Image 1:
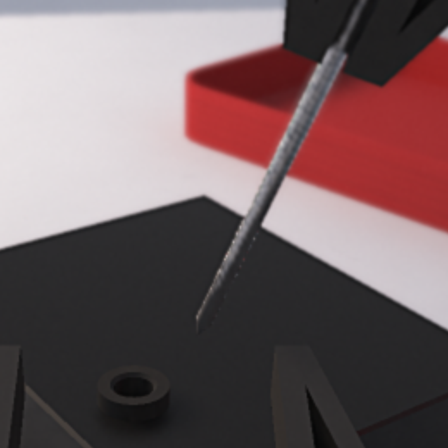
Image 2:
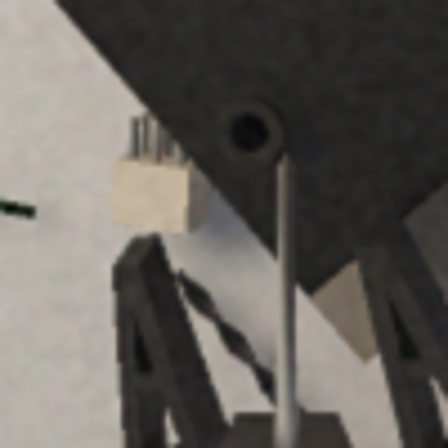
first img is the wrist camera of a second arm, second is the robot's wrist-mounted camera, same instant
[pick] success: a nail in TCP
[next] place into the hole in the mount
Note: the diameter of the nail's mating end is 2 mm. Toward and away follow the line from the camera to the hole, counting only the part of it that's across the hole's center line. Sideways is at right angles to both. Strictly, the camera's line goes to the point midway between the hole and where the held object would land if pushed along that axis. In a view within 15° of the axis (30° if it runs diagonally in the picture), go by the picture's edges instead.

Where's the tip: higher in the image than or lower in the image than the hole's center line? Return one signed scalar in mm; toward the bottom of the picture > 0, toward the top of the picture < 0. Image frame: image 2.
4.2

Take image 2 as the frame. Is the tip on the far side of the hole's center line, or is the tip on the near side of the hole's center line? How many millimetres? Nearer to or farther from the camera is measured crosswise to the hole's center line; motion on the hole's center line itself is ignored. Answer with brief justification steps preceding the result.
Image 2: tip at (286, 153), hole at (248, 134)
Image 1: tip at (197, 333), hole at (133, 384)
Let g be the gap along the axis, d the offset away from image 2's camera, and s the offset downward in image 2
s ≈ 4.2 mm
In image 2 it looks -2.9 mm out along the axis: 0.4 g + 0.92 d - 0.03 s = -2.9
In image 1 it looks 5.9 mm out along the axis: 0.85 g - 0.19 d - 0.5 s = 5.9
Solving: g = 8.0 mm, d = -6.5 mm
Answer: near side, 6.5 mm

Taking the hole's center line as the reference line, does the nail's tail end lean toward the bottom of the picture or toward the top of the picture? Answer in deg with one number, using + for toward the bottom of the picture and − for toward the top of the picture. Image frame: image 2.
30
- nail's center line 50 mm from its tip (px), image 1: (350, 22)
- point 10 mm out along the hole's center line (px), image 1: (133, 312)
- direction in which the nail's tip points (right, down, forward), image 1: [-0.23, 0.60, 0.76]
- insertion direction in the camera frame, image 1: [0.00, 0.91, 0.42]
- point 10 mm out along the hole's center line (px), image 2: (219, 150)
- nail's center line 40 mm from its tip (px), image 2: (286, 395)
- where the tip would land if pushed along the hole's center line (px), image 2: (308, 140)
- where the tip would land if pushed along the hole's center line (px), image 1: (196, 391)

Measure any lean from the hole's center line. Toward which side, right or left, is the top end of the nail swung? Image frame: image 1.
right

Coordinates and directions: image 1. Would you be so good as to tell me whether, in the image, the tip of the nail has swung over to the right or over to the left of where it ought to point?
It has swung 14° over to the left.
